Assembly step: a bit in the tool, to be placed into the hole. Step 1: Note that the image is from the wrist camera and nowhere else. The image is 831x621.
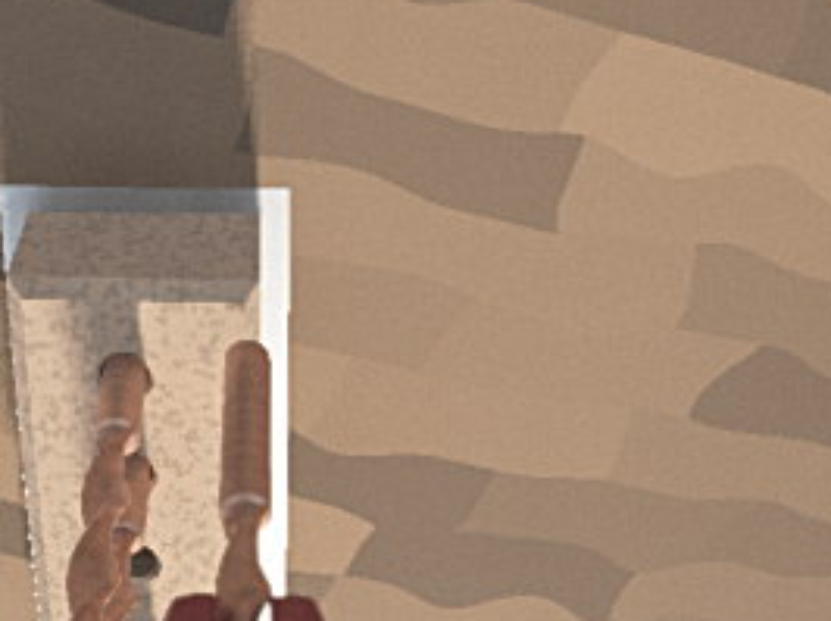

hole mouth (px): [135, 563]
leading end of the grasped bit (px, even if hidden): [247, 356]
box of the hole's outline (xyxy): [112, 546, 158, 580]
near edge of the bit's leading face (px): [249, 341]
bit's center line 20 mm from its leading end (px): [246, 487]
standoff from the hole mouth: 2.2 mm
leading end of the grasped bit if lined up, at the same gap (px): [133, 576]
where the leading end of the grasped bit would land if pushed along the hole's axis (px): [247, 344]
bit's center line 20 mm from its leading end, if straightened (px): [246, 483]

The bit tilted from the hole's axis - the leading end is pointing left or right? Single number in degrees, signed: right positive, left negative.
0

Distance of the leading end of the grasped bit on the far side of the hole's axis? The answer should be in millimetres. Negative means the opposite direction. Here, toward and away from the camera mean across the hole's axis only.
-28.8

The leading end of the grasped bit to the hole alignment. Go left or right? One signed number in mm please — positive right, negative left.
-9.6
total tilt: 1°
